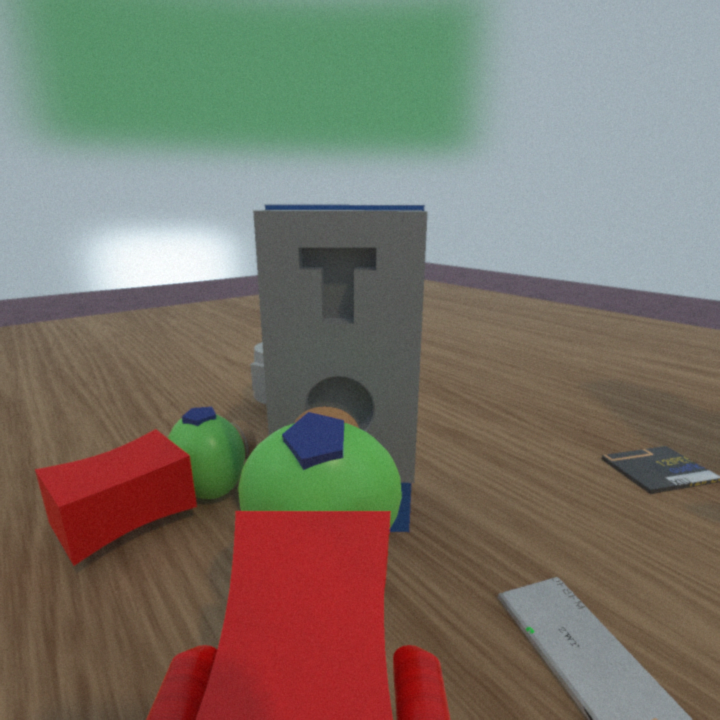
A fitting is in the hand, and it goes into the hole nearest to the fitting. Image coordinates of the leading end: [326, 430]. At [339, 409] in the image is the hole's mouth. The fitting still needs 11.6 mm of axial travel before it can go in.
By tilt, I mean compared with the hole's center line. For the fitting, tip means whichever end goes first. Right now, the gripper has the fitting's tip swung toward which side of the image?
Left
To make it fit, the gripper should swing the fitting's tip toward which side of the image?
Right
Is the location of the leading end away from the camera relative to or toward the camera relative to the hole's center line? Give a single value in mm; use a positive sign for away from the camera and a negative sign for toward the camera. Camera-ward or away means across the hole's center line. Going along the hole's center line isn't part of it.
-0.2
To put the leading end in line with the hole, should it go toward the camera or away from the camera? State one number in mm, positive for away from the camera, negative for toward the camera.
0.2
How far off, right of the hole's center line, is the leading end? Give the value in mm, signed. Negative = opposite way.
-2.2
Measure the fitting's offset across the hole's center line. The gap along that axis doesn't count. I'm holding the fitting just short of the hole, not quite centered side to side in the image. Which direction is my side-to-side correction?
Rightward.
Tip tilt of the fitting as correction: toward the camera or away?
As correction, the tip should be tilted 18° away from the camera.
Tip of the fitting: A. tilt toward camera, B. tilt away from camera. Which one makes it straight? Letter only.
B
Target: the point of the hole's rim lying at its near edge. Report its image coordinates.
[344, 378]
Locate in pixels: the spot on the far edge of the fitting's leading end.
[321, 451]
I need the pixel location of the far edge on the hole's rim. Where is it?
[334, 439]
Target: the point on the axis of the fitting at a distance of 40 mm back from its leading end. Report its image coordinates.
[309, 624]
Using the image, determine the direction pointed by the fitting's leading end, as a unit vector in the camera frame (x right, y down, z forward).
[0.00, -0.60, 0.80]
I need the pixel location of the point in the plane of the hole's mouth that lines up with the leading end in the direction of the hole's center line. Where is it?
[330, 407]
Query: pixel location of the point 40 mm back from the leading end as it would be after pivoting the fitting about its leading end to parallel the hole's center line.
[298, 568]
